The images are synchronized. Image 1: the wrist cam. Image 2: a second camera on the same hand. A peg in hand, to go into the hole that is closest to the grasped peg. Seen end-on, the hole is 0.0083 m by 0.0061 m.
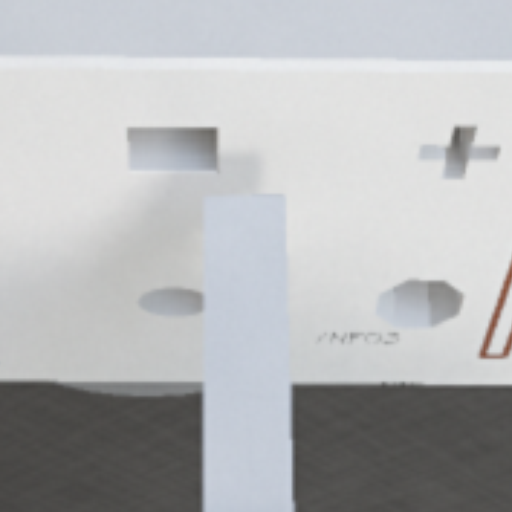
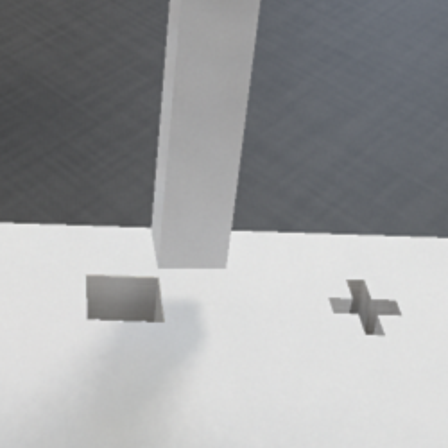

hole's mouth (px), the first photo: [173, 150]
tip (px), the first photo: [245, 209]
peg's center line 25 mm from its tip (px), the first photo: [247, 453]
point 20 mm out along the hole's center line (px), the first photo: [171, 336]
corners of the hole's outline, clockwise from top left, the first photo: [127, 127], [218, 128], [217, 172], [129, 171]
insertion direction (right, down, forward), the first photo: [0.00, -0.93, 0.37]
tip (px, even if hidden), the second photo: [187, 253]
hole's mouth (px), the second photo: [123, 297]
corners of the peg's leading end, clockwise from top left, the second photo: [155, 239], [212, 239], [220, 268], [161, 268]
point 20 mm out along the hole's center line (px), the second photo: [133, 155]
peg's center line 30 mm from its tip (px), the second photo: [211, 17]
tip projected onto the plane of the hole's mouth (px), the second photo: [183, 298]
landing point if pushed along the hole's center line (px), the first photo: [244, 149]

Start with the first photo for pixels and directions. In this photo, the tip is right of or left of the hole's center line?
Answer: right

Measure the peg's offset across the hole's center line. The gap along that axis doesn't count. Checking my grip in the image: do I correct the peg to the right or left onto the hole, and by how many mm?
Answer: Left, 7 mm

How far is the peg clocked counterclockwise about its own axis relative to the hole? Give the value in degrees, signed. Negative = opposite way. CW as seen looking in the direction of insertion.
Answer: 3
